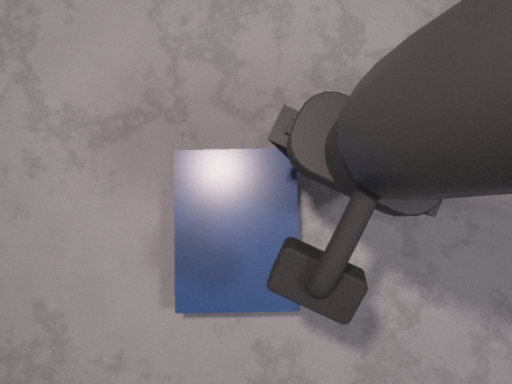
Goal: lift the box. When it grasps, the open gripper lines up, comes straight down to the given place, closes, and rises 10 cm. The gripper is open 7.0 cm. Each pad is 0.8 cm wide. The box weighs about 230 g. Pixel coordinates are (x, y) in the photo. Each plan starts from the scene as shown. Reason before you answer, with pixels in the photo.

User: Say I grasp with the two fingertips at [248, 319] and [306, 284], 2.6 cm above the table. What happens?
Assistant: Way in: clear.
The fingers overlap it by 1.8 cm from their tips.
They meet a corner or a slope.
That's too steep for friction to hold.
Answer: It slips out as the fingers close.

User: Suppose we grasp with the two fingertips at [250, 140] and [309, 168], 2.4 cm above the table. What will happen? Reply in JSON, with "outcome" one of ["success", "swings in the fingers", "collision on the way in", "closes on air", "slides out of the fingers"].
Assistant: Way in: clear.
The fingers overlap it by 2.0 cm from their tips.
They meet a corner or a slope.
That's too steep for friction to hold.
Answer: {"outcome": "slides out of the fingers"}
